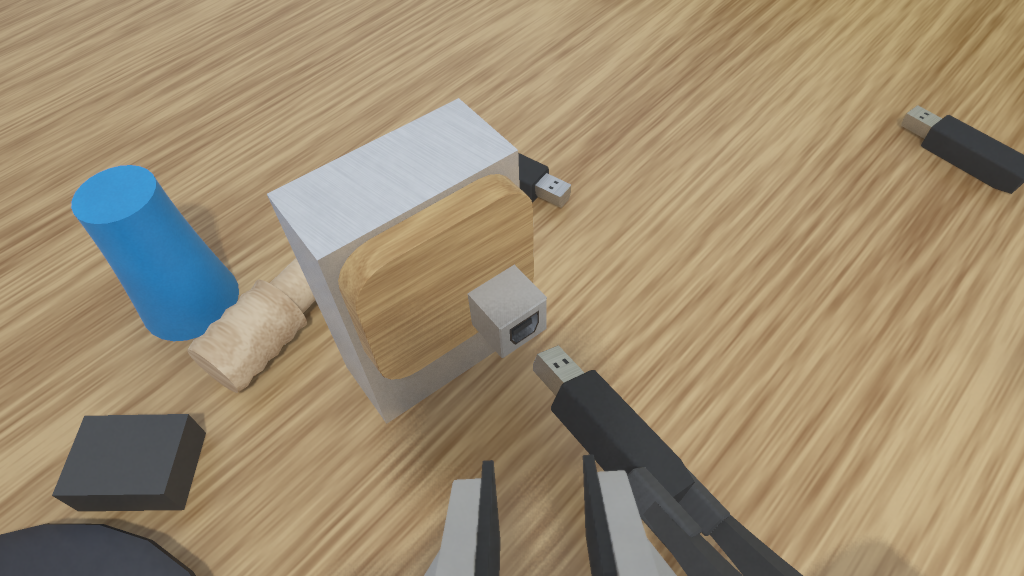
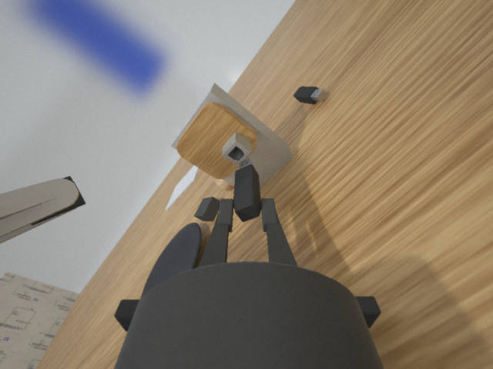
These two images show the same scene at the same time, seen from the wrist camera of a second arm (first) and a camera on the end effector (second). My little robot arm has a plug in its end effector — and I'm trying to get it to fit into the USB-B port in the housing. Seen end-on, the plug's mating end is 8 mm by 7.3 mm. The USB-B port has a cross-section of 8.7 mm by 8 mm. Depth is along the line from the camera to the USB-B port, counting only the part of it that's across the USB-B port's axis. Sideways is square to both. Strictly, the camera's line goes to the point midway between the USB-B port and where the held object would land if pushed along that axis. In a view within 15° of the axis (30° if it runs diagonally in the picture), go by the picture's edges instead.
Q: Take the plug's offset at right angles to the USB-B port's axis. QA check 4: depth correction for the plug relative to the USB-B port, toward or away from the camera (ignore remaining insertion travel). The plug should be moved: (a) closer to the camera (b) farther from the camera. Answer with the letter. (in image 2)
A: a
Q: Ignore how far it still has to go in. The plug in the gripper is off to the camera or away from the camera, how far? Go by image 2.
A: Away from the camera, 4.0 mm.
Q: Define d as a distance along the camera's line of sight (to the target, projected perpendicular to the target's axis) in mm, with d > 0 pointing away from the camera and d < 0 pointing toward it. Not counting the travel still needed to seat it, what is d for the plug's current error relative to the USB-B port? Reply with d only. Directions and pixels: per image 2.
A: 4.0
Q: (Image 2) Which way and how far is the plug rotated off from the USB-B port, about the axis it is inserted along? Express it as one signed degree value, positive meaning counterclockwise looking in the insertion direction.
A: -22°
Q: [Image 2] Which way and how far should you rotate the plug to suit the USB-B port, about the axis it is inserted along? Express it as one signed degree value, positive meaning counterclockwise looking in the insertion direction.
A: +22°
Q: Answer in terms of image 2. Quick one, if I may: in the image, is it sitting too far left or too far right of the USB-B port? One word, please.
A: right
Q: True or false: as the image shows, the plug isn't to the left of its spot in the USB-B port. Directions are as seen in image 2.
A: True
